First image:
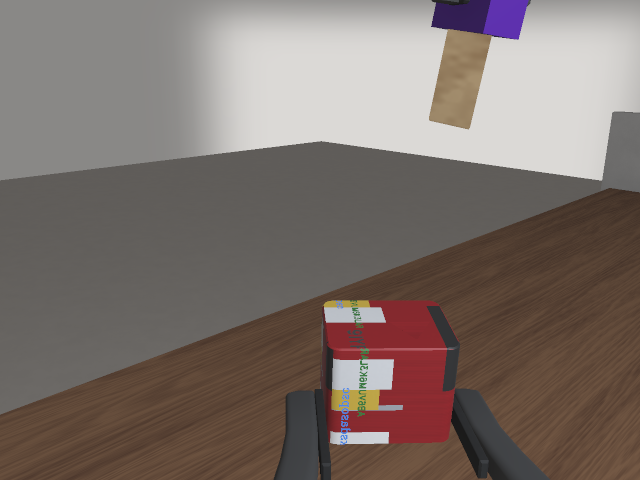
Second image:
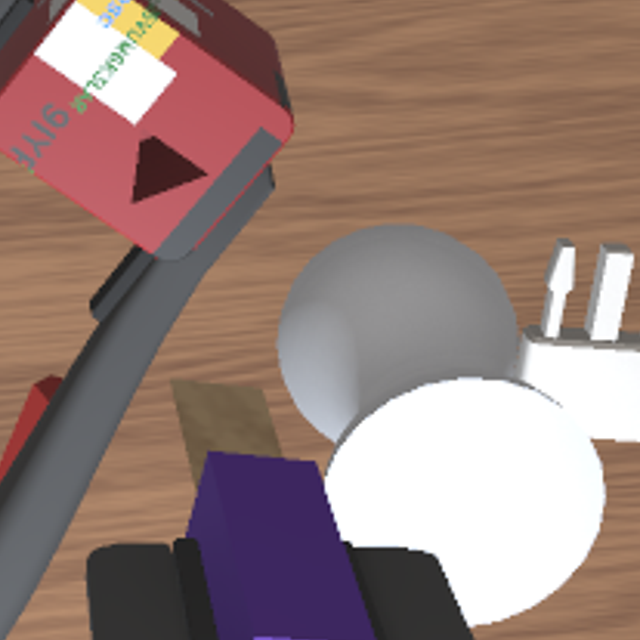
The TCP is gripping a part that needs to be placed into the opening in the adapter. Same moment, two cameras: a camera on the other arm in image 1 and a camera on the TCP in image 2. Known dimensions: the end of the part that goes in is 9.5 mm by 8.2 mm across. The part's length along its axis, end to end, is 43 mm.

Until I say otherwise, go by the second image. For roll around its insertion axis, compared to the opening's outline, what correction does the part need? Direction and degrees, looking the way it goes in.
Clockwise 26°
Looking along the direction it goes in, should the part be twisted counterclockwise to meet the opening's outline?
No.
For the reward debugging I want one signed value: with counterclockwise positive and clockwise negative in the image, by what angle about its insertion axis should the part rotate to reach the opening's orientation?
-26°
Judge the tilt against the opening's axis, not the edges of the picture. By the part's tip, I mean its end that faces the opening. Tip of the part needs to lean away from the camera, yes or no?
Yes
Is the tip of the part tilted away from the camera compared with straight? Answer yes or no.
no
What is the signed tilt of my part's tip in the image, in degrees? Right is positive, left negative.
-6°
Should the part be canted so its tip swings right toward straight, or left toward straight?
Right
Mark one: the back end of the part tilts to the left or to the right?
right
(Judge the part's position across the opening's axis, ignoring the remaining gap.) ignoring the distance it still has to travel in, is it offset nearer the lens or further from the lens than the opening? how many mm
further from the lens, 4 mm
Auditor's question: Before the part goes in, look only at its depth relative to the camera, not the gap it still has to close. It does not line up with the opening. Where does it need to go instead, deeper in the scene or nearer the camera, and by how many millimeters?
Nearer the camera, 4 mm
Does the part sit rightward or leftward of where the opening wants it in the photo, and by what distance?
Rightward, 3 mm
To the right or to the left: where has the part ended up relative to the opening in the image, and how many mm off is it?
To the right, 3 mm
